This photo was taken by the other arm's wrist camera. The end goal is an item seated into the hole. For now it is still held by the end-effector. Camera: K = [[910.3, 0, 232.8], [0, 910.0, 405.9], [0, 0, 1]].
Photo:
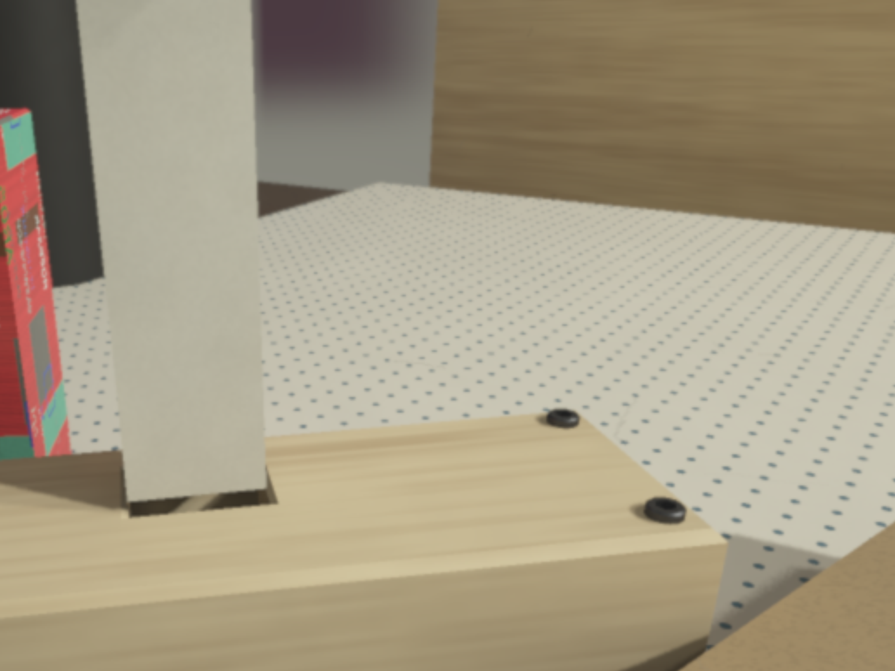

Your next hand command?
It's lined up and straight, so push it straight in.

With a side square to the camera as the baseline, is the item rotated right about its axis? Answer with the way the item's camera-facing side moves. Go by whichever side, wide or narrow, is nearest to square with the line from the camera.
yes

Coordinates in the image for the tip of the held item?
(193, 472)

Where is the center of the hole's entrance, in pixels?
(195, 484)

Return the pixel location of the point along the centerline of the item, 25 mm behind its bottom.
(182, 303)

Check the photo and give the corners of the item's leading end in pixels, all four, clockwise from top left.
(126, 458), (252, 446), (266, 488), (127, 501)

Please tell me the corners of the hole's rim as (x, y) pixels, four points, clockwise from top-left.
(126, 468), (256, 456), (271, 501), (127, 514)

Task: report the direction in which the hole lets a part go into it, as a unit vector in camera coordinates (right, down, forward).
[0.04, 0.92, 0.40]

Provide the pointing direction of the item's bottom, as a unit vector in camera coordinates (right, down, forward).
[0.04, 0.92, 0.40]

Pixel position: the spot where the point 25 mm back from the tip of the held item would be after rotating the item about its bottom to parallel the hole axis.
(183, 303)

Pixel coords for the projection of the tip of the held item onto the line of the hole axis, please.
(195, 472)

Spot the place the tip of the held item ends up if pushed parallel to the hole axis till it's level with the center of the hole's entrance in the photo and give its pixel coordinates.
(194, 484)
